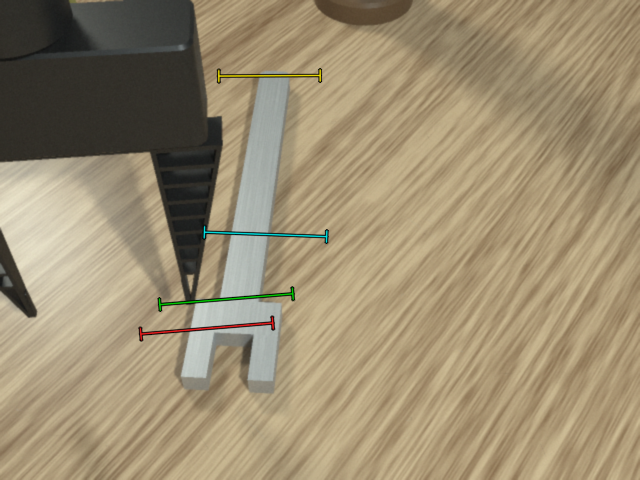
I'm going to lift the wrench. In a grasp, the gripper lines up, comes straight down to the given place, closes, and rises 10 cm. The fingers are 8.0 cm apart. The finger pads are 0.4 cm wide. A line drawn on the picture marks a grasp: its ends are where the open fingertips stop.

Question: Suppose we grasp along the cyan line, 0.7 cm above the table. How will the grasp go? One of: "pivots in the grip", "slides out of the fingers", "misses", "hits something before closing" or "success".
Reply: success
